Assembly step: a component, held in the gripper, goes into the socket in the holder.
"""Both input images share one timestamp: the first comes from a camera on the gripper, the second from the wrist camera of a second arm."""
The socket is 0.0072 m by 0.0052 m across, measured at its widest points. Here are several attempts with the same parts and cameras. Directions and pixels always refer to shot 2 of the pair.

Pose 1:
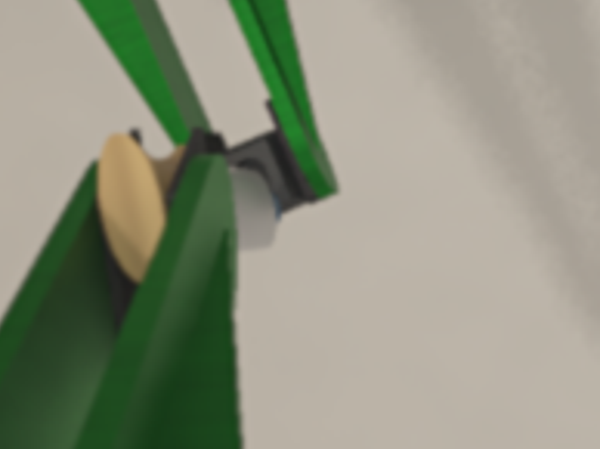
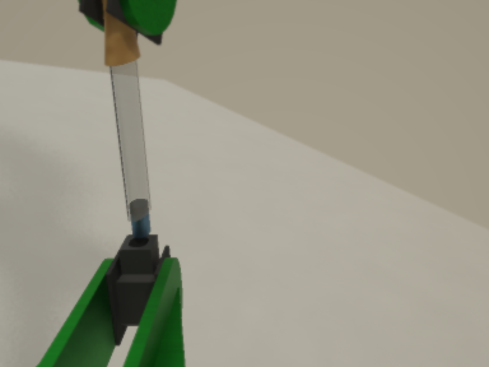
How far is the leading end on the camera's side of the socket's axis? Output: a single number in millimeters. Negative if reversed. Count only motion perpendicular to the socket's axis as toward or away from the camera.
-5.1
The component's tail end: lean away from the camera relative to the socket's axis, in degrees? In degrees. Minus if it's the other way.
-3.6
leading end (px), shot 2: (141, 233)
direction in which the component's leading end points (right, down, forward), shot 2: [-0.01, 0.89, 0.46]

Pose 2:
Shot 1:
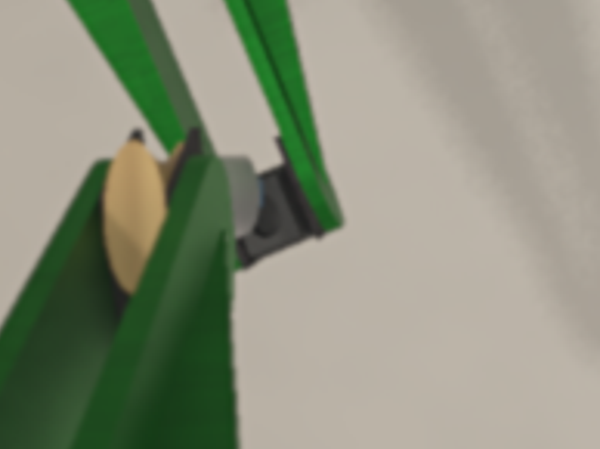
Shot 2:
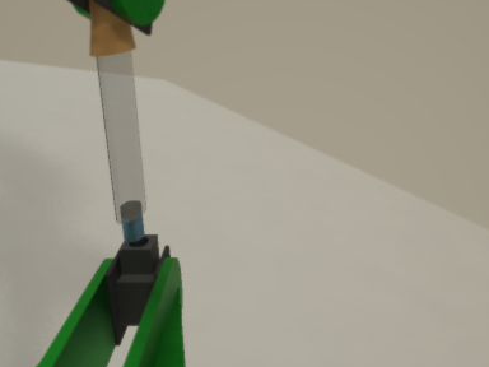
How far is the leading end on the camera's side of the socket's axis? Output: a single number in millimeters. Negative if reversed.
4.1
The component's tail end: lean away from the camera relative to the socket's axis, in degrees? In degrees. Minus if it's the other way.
-1.7
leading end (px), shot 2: (134, 237)
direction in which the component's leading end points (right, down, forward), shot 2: [0.00, 0.90, 0.43]

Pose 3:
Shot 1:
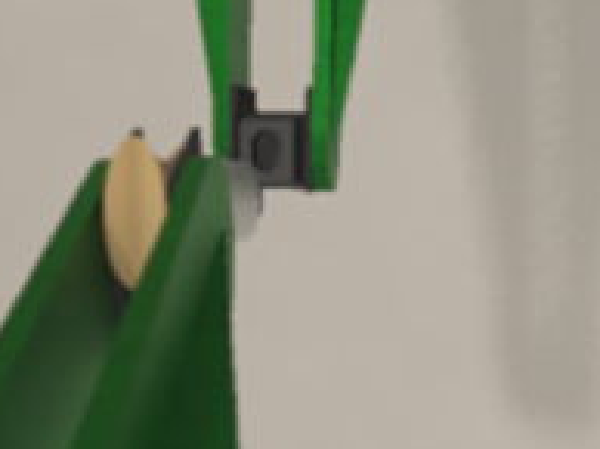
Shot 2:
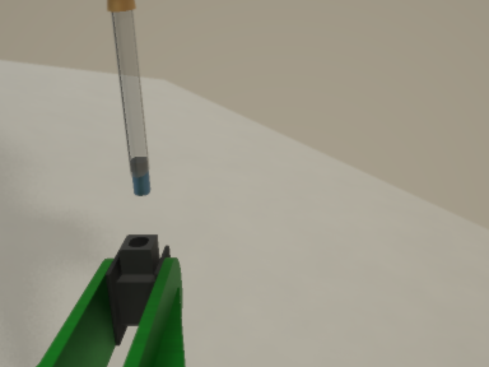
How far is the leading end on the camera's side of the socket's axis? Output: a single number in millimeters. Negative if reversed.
-7.5
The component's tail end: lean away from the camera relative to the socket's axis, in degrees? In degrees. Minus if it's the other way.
-1.2
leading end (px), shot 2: (142, 192)
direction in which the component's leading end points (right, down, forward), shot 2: [0.01, 0.90, 0.43]

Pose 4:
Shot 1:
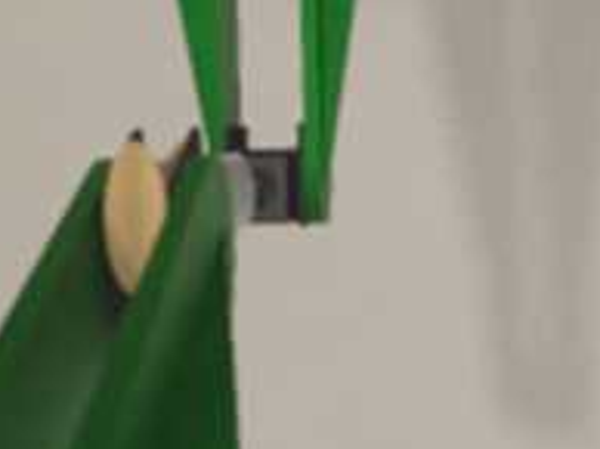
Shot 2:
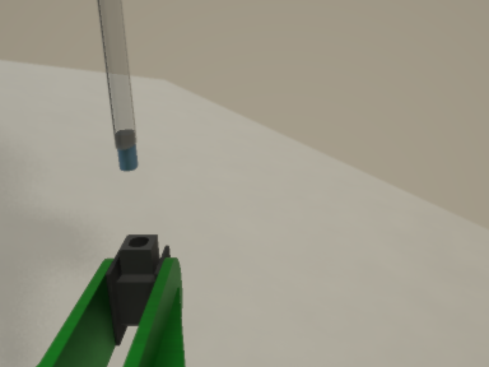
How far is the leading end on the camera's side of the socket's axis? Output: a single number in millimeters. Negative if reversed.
0.0
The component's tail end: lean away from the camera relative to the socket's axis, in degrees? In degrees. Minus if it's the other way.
0.0
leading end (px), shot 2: (129, 167)
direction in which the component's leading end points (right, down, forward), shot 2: [0.01, 0.91, 0.41]

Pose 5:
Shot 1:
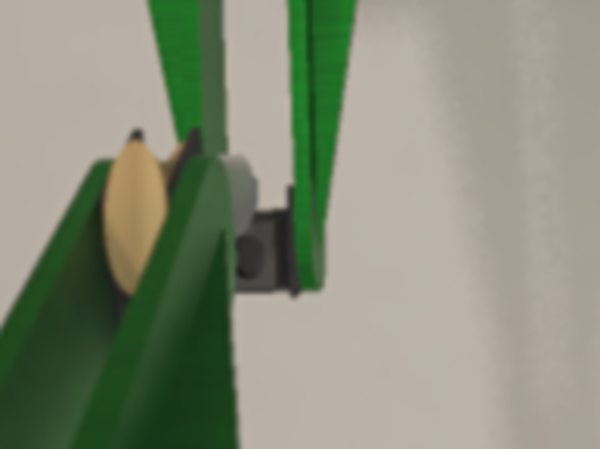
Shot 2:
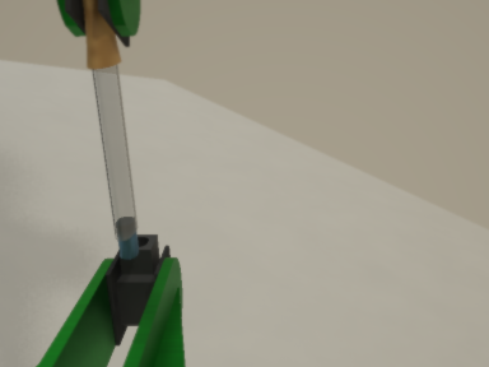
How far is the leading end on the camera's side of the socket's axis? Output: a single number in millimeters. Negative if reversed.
10.0
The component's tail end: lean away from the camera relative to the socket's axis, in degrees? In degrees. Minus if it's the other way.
0.2
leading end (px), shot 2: (129, 254)
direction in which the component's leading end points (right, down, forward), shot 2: [0.02, 0.91, 0.41]

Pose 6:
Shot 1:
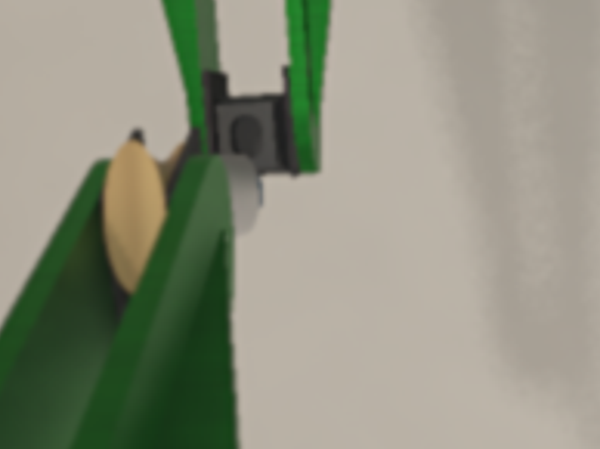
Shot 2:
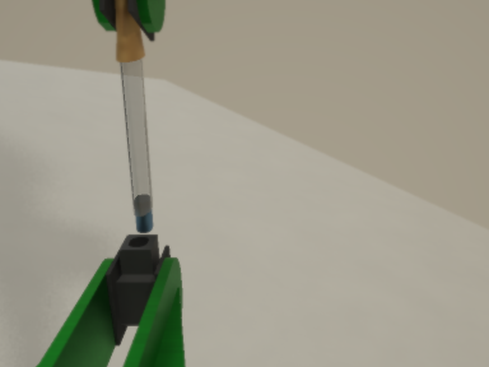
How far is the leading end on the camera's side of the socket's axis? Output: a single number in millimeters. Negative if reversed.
-8.6
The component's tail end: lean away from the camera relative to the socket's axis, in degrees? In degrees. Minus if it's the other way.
-2.1
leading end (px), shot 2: (145, 228)
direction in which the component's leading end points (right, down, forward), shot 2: [-0.02, 0.90, 0.43]
